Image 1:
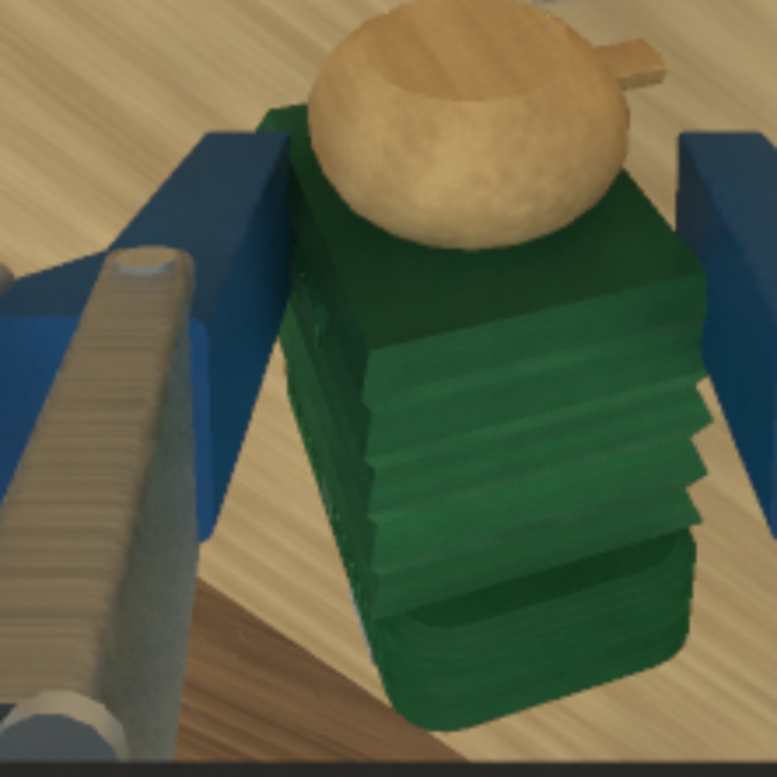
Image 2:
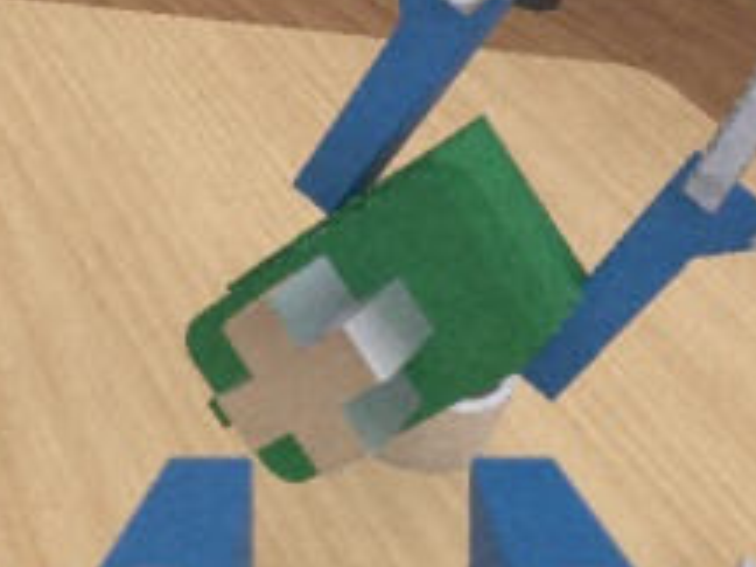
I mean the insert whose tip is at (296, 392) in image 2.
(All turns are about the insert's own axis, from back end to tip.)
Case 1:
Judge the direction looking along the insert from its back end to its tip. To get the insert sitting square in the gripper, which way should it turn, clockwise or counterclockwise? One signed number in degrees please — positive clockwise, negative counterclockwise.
19
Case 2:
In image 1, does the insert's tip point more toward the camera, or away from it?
away
